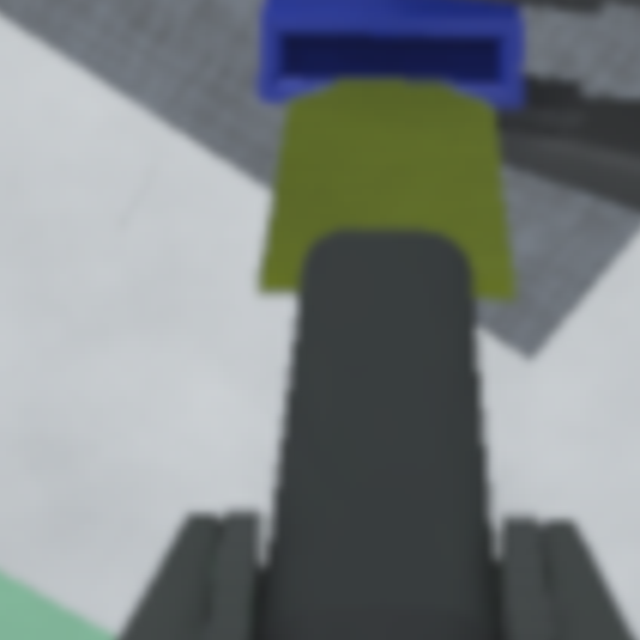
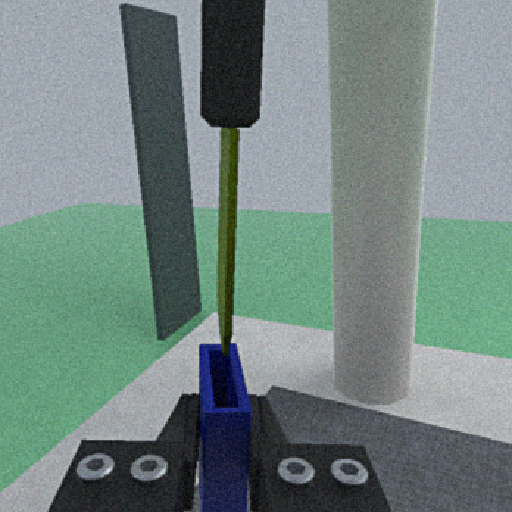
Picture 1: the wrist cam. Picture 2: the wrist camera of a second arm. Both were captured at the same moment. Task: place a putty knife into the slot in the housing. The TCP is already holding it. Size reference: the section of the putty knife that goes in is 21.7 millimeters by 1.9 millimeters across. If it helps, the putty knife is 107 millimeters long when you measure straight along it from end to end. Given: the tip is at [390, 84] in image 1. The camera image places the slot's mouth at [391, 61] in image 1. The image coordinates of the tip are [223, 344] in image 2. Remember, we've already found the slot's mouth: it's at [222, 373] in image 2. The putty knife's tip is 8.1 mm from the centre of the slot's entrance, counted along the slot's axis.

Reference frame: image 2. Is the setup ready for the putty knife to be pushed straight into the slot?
Yes. It's lined up and straight, so push it straight in.
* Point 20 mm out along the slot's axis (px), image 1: [389, 122]
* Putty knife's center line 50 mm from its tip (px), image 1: [386, 281]
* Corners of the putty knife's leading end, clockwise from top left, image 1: [343, 79], [438, 81], [437, 89], [342, 88]
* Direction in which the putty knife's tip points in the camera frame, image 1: [0.00, -0.21, 0.98]
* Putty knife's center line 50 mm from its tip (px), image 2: [228, 132]
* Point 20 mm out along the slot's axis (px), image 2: [224, 298]
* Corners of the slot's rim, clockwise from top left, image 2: [208, 348], [228, 347], [239, 405], [214, 406]
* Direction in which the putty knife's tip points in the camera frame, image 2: [-0.03, 0.96, 0.28]
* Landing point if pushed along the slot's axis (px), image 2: [222, 373]
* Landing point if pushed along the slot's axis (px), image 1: [391, 61]
